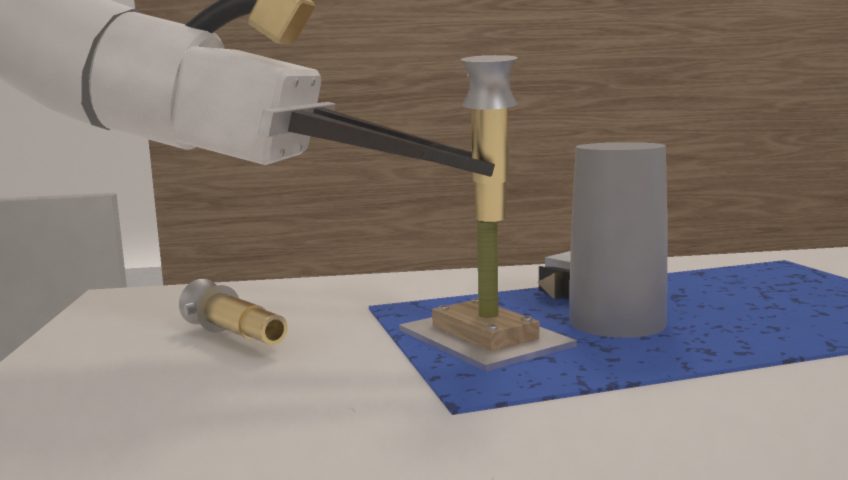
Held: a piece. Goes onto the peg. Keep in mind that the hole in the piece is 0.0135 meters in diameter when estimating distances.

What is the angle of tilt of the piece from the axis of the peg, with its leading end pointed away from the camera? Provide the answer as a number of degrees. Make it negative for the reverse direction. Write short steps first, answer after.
If it were straight, the piece would be seen about 80° from end-on
It's seen about 72° from end-on
Its upper end leans 80 - 72 = 8° towards the camera, so its leading end points away from the camera
Answer: 8
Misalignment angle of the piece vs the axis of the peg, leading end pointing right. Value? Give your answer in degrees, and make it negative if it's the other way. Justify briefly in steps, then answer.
Leading end at (491, 217)
50 mm back along its center line: (490, 136)
If it were straight, that would be at (489, 135)
The difference has a component of 0.3 px right
At about 1.68 px/mm, that's 0.3 / 1.68 = 0.2 mm
Its upper end leans asin(0.2 / 50) = 0° that way
Answer: 0
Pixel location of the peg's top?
(486, 221)
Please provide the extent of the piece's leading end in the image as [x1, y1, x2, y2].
[475, 212, 506, 222]
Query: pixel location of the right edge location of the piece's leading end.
(506, 217)
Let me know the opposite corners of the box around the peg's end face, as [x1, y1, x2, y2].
[476, 219, 497, 223]
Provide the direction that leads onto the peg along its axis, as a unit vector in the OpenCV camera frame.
[0.03, 0.98, 0.20]
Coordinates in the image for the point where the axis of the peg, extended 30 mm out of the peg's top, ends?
(486, 173)
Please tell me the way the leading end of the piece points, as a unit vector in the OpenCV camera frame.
[0.04, 0.94, 0.33]
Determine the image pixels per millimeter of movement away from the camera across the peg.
0.3
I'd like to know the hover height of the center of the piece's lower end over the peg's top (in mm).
3.1
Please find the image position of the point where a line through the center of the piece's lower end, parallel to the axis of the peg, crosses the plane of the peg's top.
(491, 222)
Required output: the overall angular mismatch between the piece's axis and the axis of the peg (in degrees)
8
